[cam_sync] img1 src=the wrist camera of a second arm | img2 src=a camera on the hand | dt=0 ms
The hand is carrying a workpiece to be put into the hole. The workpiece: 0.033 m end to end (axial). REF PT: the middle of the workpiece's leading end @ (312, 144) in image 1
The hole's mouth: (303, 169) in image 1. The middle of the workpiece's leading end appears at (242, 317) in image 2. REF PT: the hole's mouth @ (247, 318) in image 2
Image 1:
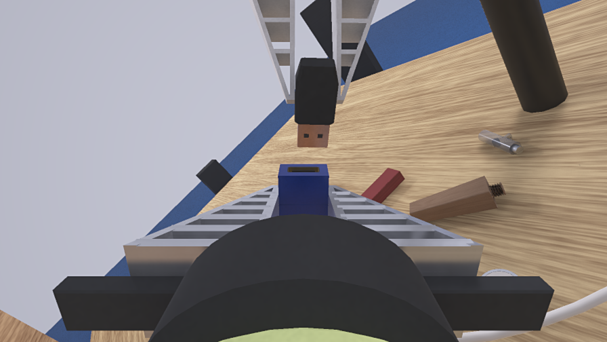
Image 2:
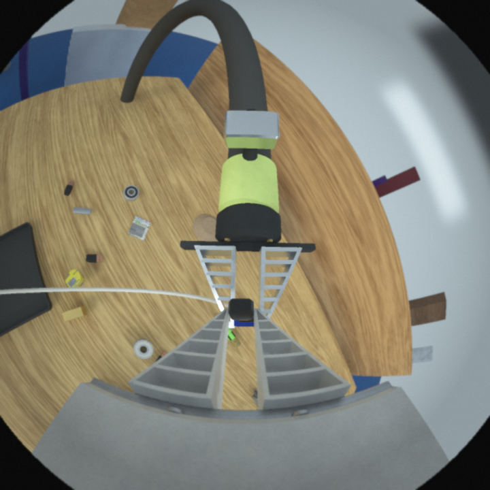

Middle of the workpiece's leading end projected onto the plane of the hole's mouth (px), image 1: (311, 171)
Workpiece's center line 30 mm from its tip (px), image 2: (240, 306)

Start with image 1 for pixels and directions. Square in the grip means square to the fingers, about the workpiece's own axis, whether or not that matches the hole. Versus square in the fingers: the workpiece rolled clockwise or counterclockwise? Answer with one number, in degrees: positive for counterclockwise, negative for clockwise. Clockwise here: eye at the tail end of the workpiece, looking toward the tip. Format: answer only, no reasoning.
-0.1
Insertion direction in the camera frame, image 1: [0.00, 0.92, 0.39]

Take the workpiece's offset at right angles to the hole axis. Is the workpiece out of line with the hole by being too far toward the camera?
Yes

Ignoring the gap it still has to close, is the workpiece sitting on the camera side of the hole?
Yes
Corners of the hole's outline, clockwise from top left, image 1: (288, 167), (318, 167), (318, 171), (288, 171)
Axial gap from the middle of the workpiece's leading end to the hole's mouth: 11.7 mm

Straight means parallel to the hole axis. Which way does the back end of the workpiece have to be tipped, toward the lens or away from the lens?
Away from the lens

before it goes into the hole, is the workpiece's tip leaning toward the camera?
no
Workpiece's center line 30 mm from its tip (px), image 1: (317, 71)

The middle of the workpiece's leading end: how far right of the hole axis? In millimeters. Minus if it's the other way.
3.5

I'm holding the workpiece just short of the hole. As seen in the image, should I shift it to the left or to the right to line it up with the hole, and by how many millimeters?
To the left, 3.5 mm
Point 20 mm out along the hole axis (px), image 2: (247, 322)
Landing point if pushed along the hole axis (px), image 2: (242, 315)

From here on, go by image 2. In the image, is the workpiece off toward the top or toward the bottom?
Top
